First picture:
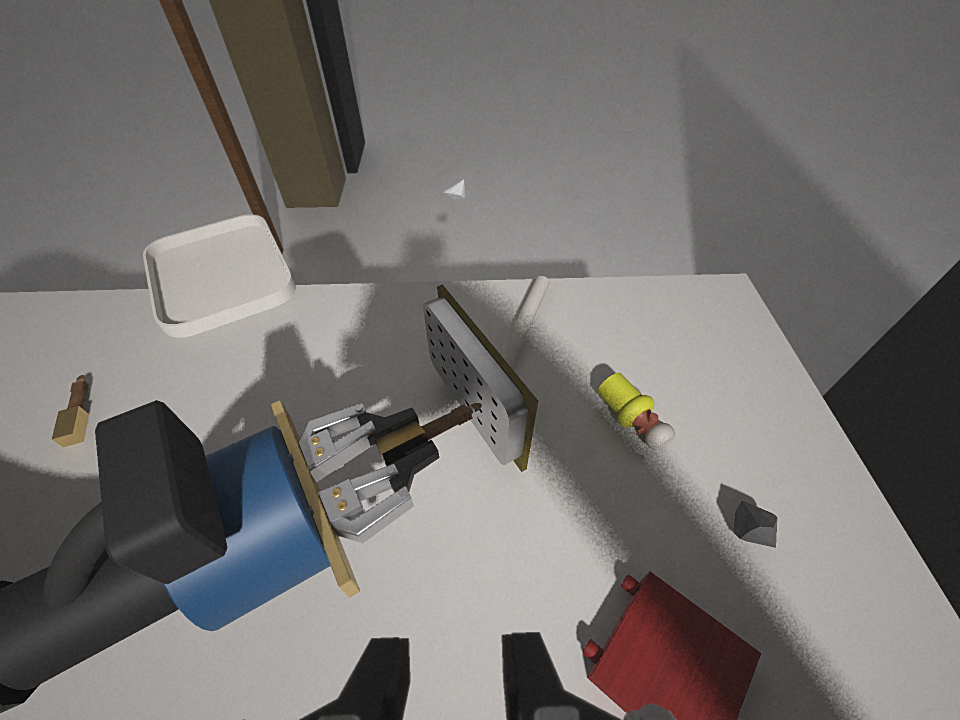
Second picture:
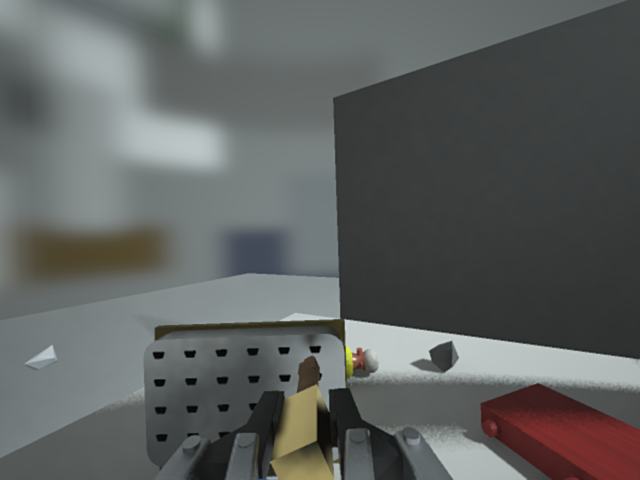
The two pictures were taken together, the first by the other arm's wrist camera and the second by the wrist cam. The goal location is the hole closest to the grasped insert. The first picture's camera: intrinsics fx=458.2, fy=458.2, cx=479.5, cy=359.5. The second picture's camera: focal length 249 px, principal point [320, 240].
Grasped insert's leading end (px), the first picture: [481, 404]
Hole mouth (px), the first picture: [494, 401]
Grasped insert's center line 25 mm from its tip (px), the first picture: [445, 422]
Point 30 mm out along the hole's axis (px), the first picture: [451, 423]
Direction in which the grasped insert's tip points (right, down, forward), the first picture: [0.86, -0.40, 0.33]
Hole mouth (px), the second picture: [315, 349]
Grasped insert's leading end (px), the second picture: [310, 357]
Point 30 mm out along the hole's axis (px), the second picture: [314, 379]
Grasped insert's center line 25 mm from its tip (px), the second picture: [308, 384]
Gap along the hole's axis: 7.8 mm
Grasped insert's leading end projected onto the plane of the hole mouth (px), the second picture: [310, 350]
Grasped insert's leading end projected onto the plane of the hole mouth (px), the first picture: [492, 399]
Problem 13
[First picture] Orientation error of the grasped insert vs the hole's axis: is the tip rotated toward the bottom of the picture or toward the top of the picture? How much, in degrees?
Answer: 0°
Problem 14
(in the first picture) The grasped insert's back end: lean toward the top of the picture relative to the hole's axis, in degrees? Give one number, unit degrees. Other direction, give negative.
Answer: 0
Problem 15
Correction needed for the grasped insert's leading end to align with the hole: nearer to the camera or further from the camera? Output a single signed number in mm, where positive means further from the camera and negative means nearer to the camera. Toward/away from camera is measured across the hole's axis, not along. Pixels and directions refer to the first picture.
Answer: -1.9
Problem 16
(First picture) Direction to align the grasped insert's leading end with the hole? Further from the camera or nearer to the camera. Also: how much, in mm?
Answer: 1.9 mm nearer
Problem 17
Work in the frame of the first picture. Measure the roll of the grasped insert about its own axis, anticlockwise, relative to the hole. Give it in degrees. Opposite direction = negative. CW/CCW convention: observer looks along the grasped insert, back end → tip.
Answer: 22
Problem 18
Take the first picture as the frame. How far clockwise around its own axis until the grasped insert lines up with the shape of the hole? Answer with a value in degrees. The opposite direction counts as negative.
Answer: 22
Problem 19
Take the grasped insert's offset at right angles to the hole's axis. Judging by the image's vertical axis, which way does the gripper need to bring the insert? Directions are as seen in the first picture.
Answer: Down
